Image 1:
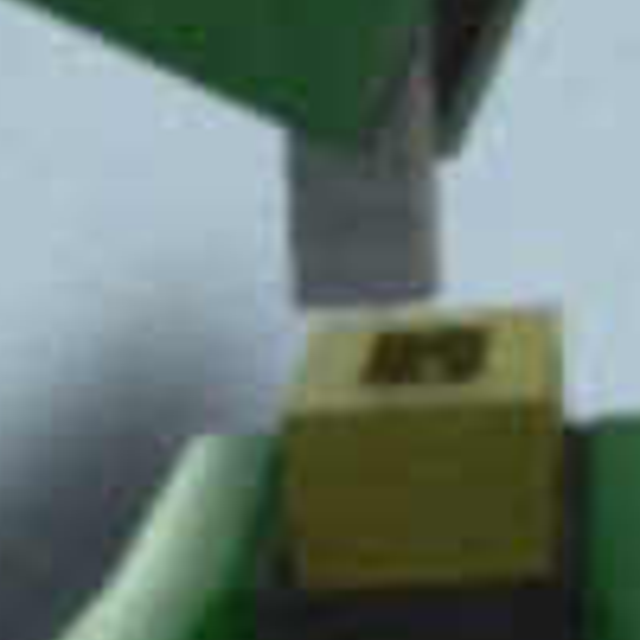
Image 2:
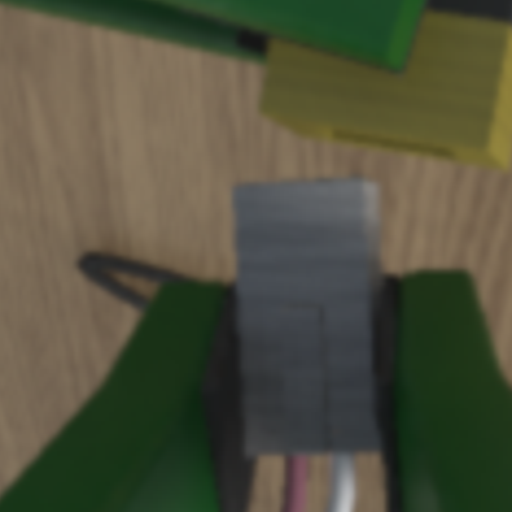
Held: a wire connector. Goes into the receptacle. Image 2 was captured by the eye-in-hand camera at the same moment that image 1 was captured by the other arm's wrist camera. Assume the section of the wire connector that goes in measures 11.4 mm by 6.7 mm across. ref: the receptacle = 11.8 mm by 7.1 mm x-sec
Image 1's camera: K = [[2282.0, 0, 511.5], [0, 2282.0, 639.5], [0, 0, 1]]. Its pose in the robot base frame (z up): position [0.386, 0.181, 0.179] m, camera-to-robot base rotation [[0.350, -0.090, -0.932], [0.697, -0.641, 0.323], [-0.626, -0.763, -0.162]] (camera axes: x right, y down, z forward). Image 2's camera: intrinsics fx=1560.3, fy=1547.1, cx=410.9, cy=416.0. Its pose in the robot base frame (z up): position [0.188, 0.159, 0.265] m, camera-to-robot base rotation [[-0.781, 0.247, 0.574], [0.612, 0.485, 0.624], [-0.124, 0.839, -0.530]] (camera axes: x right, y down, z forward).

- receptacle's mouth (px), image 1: (426,355)
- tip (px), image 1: (369,305)
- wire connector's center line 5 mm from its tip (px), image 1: (366,214)
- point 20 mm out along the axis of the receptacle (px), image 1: (395,4)
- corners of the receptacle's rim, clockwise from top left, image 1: (376,331), (492,324), (481,381), (355,388)
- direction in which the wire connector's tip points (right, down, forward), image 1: [0.03, 0.98, 0.18]
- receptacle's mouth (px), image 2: (388,143)
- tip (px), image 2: (306,182)
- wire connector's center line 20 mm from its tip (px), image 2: (317,412)
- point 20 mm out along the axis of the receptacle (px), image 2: (347,367)
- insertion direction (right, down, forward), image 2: [0.18, -0.98, -0.07]
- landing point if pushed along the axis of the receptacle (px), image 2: (315,128)
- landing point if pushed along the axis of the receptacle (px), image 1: (377,387)
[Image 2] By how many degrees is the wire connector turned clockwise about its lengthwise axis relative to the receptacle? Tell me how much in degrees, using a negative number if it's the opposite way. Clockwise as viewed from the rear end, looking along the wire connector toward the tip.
1
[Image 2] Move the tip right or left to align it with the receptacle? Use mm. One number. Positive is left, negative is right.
-6.4
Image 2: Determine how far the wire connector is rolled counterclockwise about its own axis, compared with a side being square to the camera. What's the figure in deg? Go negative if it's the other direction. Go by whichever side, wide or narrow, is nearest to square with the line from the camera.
13
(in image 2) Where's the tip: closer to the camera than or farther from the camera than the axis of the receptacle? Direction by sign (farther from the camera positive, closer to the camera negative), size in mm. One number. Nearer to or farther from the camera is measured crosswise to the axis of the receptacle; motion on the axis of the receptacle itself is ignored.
-0.8
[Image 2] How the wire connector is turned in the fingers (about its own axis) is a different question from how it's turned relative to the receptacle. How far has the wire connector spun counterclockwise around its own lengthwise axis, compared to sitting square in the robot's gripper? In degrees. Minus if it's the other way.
7
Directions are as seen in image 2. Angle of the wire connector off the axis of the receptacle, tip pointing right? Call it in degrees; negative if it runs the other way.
-13
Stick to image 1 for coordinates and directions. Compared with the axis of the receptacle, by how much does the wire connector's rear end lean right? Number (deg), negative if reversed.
3
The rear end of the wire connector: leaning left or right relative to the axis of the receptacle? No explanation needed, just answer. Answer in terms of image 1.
right
